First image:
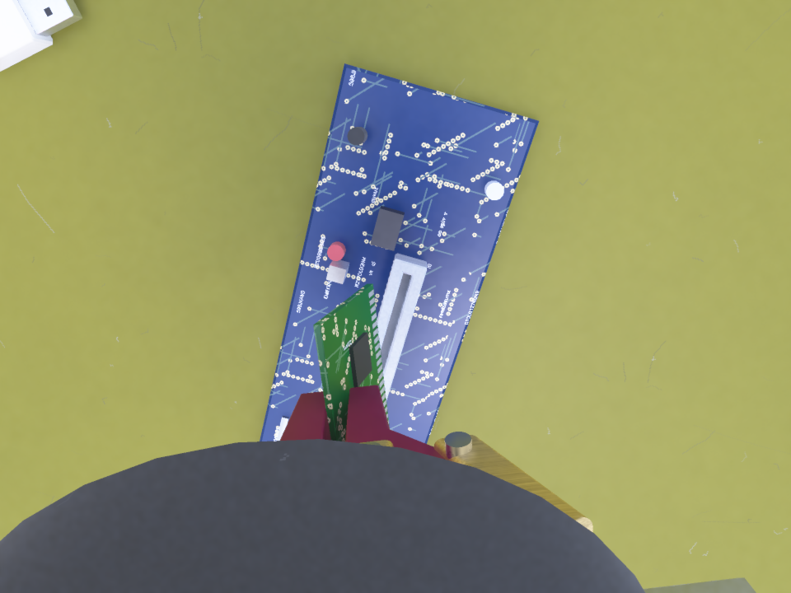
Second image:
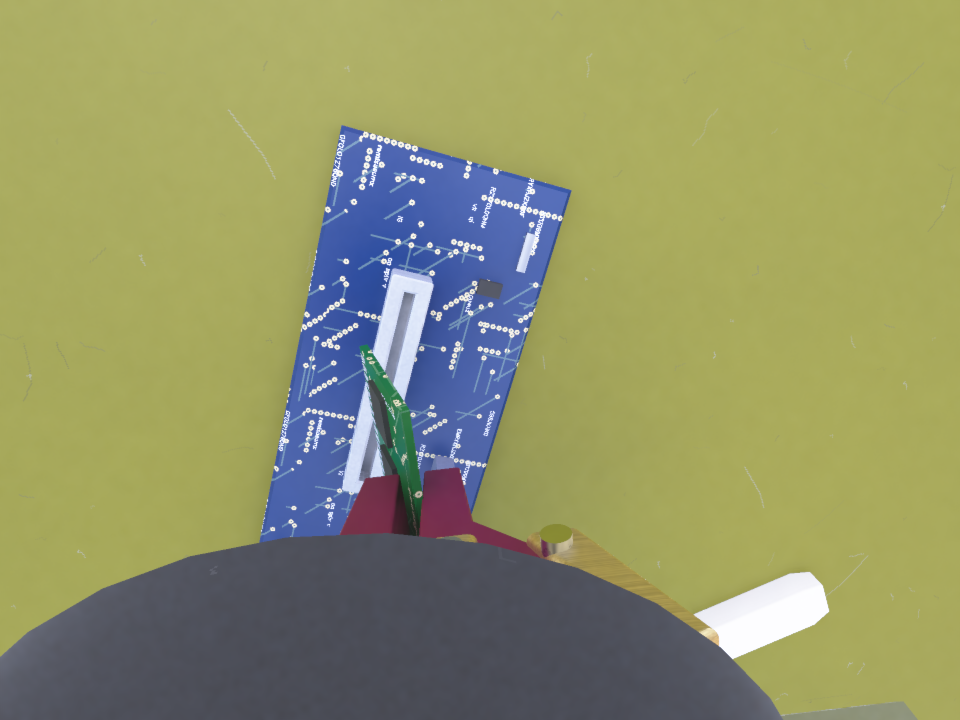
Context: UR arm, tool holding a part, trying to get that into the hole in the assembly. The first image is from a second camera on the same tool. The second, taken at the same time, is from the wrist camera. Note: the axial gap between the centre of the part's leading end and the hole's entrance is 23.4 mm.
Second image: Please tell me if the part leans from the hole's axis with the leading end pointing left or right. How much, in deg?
Left, 14 deg
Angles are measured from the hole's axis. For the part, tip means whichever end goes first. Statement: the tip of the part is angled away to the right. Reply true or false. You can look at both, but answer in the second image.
false
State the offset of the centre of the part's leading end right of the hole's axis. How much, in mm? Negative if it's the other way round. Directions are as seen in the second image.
-1
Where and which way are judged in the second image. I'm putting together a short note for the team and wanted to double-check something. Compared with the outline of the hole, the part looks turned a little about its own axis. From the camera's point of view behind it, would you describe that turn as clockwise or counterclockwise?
Counterclockwise
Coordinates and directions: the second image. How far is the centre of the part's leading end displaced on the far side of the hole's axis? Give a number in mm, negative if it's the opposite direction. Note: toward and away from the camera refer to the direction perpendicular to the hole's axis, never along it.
4
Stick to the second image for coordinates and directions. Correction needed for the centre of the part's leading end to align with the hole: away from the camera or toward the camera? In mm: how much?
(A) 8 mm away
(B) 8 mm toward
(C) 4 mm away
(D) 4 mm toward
D
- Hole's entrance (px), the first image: (384,352)
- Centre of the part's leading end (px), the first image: (381,375)
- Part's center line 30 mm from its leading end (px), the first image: (336,435)
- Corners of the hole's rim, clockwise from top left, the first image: (403,273), (412,276), (368,423), (359,420)
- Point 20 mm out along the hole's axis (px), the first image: (379,383)
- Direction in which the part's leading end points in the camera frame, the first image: [0.29, -0.28, 0.92]
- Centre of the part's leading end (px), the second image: (382,452)
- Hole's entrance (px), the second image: (385,392)
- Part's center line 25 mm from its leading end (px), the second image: (414,517)
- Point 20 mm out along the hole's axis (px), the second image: (385,428)
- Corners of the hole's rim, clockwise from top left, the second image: (404,292), (415,295), (368,483), (358,481)
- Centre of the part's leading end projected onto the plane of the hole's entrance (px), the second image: (383,407)
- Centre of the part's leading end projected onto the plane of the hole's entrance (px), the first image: (387,340)
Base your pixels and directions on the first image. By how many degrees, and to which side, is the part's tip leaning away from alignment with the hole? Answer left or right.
14 degrees, right
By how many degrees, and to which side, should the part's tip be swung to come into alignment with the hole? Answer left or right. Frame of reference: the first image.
14 degrees, left
